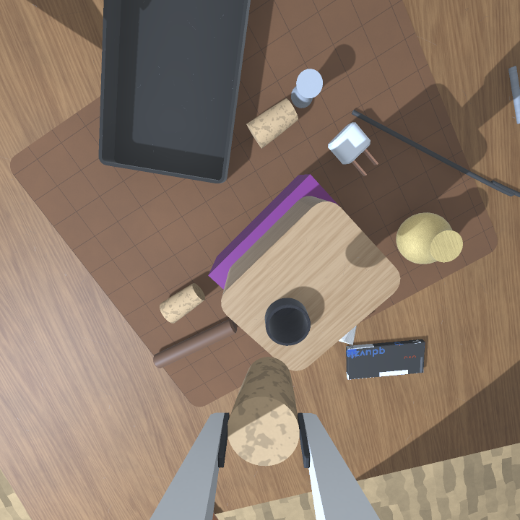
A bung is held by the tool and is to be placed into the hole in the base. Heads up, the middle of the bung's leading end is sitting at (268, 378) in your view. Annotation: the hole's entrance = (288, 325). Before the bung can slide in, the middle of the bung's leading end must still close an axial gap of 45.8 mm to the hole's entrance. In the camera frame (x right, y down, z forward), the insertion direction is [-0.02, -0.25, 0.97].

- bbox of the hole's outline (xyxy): [268, 307, 307, 343]
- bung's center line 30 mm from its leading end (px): (264, 418)
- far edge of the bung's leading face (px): (272, 399)
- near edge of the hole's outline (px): (285, 307)
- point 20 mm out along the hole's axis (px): (292, 343)
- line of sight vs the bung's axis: 25.4°
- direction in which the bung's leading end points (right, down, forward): [0.08, -0.08, 0.99]
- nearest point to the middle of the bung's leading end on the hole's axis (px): (299, 374)
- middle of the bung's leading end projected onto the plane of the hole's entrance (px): (264, 328)
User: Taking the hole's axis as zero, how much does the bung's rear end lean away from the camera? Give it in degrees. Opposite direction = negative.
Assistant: -10.9
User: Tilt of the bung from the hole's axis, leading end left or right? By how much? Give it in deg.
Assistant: right, 4.1°
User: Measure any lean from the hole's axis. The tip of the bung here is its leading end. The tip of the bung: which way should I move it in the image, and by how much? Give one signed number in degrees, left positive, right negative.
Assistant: 4.1°
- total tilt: 11.7°
